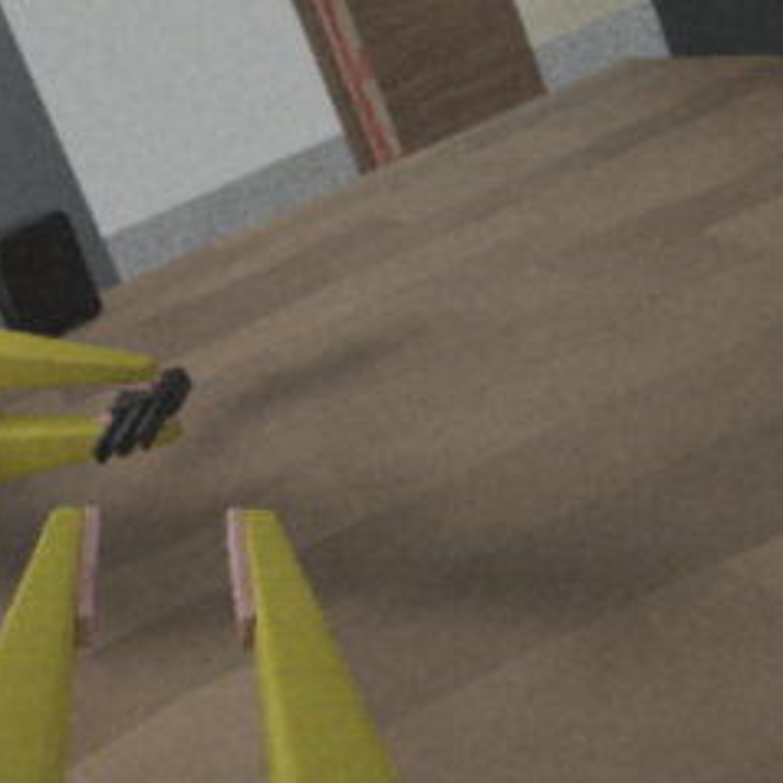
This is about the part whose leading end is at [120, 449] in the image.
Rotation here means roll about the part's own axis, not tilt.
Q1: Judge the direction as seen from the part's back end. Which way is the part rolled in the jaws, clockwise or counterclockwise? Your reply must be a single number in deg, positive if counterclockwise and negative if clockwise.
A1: -7

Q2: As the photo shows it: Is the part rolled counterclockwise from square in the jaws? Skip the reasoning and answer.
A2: yes

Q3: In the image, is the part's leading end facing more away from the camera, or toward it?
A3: toward

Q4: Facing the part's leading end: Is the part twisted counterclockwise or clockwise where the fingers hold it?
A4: counterclockwise
